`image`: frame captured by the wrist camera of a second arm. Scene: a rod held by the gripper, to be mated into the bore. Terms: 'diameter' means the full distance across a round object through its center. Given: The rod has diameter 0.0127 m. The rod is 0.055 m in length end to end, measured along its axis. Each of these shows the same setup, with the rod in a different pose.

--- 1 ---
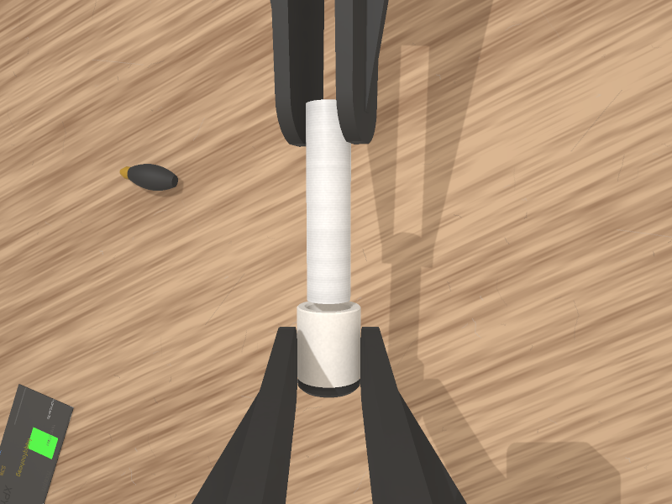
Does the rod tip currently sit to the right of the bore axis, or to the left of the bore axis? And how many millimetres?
0.0 mm
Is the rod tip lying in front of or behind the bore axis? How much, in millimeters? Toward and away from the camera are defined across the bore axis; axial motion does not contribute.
0.0 mm

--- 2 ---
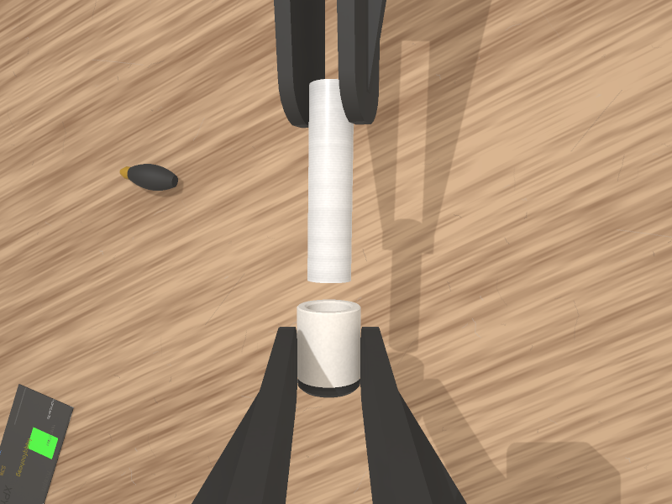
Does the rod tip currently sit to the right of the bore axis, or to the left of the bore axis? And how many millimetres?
0.1 mm right
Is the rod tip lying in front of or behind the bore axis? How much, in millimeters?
0.0 mm

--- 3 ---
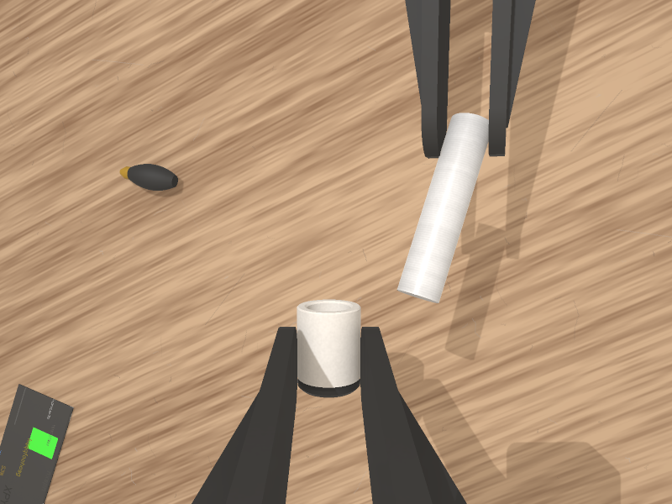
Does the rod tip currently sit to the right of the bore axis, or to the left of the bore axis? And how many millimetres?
25.9 mm right
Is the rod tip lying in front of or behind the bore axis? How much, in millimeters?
3.3 mm behind

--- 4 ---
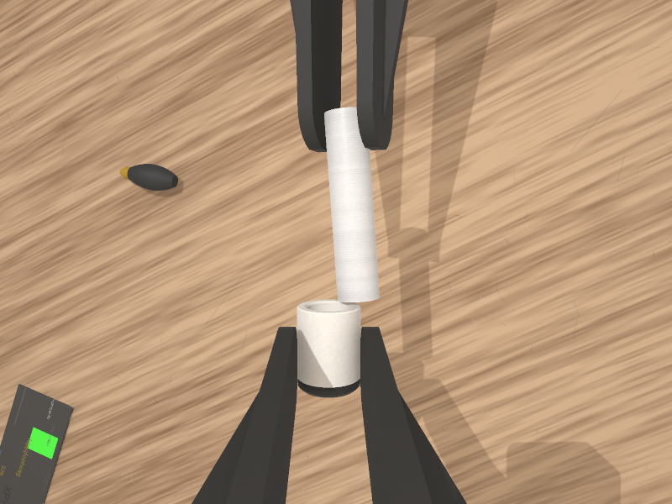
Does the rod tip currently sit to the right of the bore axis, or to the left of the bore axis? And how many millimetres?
8.9 mm right
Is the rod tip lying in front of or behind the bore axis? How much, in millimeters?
5.4 mm behind

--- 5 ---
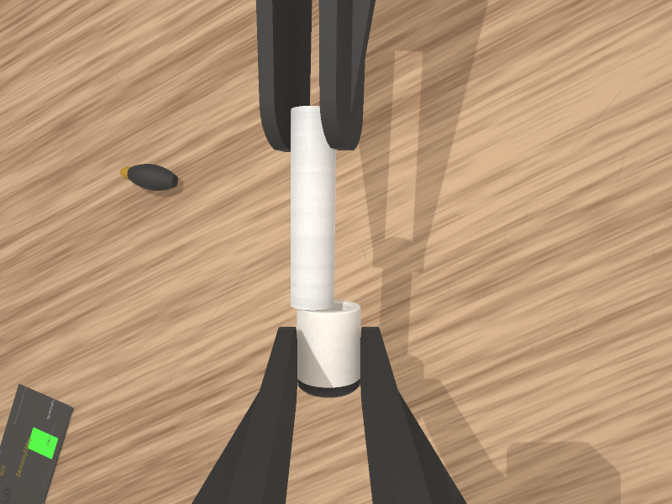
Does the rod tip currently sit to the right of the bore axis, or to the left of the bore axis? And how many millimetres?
4.8 mm left
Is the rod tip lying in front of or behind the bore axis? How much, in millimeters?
0.1 mm in front

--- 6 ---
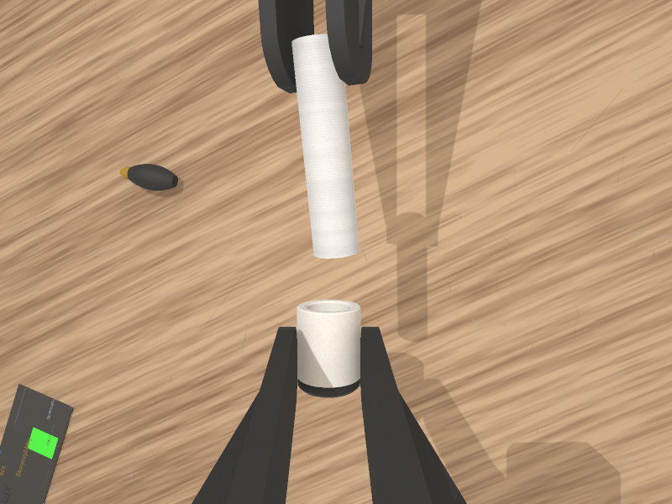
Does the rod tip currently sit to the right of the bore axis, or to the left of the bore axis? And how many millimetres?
2.2 mm right
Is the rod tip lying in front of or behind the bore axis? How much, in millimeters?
4.8 mm in front

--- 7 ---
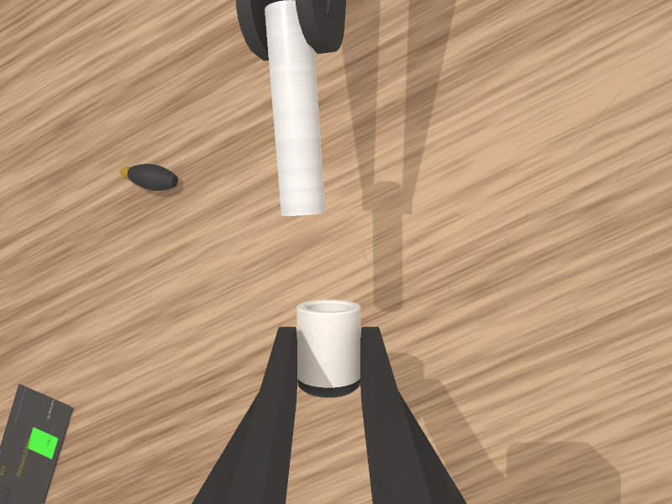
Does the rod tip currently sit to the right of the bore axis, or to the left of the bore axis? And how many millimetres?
7.2 mm left
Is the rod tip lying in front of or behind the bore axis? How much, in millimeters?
1.2 mm behind

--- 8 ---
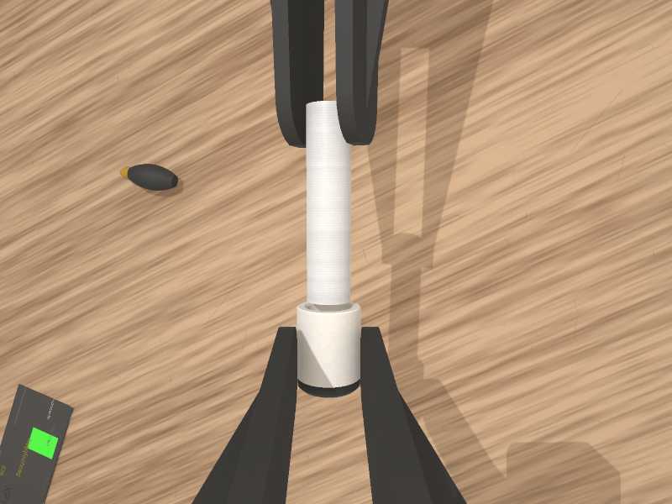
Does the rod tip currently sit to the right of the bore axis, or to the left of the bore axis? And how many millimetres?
0.0 mm
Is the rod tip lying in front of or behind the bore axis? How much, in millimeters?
0.1 mm in front
